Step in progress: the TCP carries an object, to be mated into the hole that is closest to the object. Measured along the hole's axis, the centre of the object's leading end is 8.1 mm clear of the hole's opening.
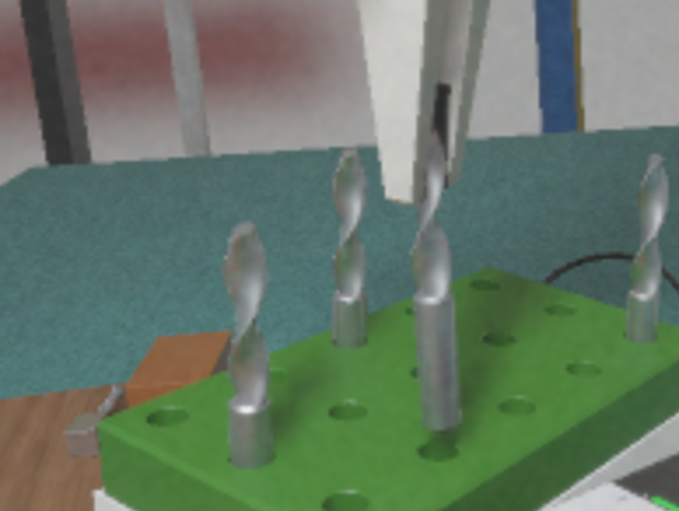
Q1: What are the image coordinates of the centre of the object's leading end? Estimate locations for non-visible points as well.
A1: (442, 424)
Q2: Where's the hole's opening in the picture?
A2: (438, 450)
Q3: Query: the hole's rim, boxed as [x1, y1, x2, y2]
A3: [418, 440, 459, 460]
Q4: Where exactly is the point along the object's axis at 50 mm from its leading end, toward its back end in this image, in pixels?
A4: (430, 252)
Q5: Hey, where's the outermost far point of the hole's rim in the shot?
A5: (439, 440)
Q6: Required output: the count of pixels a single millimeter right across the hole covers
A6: 3.6
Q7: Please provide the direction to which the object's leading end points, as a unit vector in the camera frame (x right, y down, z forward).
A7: [0.02, 0.95, 0.30]
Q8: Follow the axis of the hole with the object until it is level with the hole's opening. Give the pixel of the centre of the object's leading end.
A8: (441, 450)
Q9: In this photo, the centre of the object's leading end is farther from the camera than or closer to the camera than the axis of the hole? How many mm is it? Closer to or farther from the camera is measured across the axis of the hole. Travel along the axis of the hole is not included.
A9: Closer, 0.4 mm
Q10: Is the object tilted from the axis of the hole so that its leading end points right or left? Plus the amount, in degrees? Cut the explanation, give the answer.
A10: Right, 5 deg
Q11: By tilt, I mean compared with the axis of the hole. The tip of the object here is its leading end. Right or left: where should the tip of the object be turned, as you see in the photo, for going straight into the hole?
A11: left
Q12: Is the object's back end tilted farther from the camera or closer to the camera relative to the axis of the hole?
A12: Farther
